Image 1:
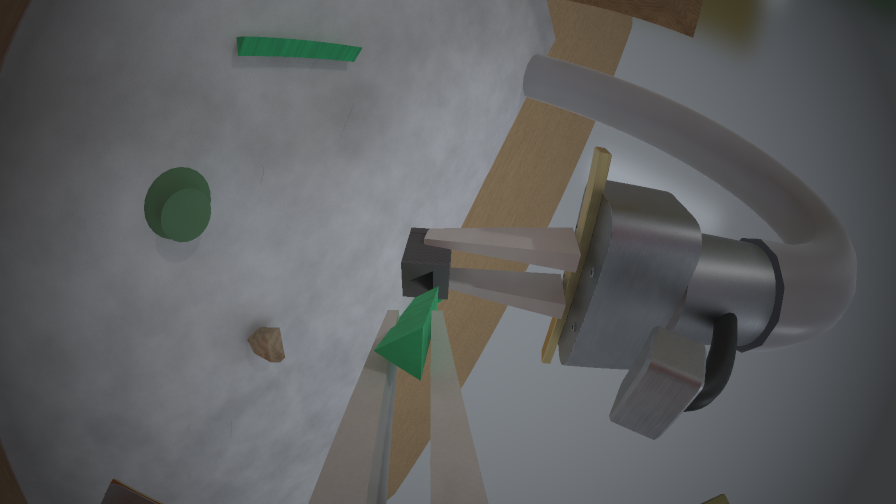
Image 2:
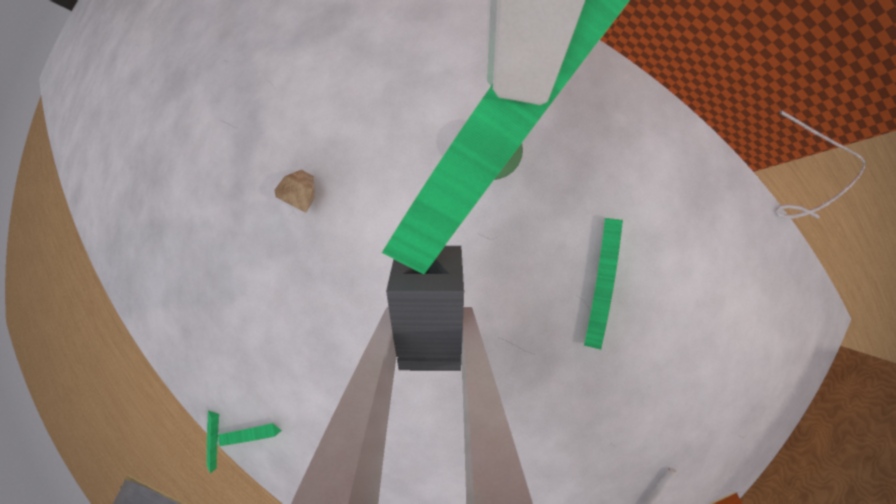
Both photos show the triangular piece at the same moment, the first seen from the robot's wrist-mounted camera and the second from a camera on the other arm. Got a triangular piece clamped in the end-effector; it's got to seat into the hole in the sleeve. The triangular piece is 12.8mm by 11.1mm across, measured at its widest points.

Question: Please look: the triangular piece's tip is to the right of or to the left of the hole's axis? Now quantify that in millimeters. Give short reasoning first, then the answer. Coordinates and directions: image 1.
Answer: Tip at [430, 298], hole at [425, 281]
Gap along the axis ≈ 5.5 mm
Pushed straight in, it lands at [431, 291]
Its miss has a component of 7.6 px to the right
Scale that way ≈ 2.07 px/mm
Offset = 7.6 / 2.07 = 3.7 mm
=> Right, 3.7 mm
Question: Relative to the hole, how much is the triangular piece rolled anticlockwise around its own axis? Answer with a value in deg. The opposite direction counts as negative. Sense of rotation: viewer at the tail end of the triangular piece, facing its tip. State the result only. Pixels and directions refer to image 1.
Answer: 0
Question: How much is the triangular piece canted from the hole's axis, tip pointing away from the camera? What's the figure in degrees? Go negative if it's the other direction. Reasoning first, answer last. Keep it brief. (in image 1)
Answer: If it were straight, the triangular piece would be seen about 41° from end-on
It's seen about 9° from end-on
Its tail end leans 41 - 9 = 32° nearer to the camera, so its tip points further from the camera
=> +32
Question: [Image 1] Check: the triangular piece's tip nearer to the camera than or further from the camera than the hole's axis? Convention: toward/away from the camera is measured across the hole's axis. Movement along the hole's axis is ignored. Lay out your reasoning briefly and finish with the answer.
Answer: Image 1: tip at [430, 298], hole at [425, 281]
Image 2: tip at [404, 255], hole at [427, 266]
Let g be the gap along the axis, d the offset away from image 1's camera, and s the offset to the right in image 1
s ≈ 3.7 mm
In image 1 it looks 7.6 mm out along the axis: 0.62 g + 0.79 d - 0.01 s = 7.6
In image 2 it looks -6.0 mm across the axis (right is positive): -0.98 d - 0.19 s = -6.0
Solving: g = 5.4 mm, d = 5.4 mm
=> Further
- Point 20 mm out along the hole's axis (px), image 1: [420, 309]
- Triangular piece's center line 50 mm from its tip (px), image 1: [420, 320]
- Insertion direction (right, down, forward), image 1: [0.05, -0.54, 0.84]
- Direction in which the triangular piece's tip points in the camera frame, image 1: [0.01, -0.01, 1.00]
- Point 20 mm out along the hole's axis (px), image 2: [424, 202]
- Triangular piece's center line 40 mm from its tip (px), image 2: [490, 131]
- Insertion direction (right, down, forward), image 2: [0.00, 0.84, 0.54]
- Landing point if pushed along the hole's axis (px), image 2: [405, 272]
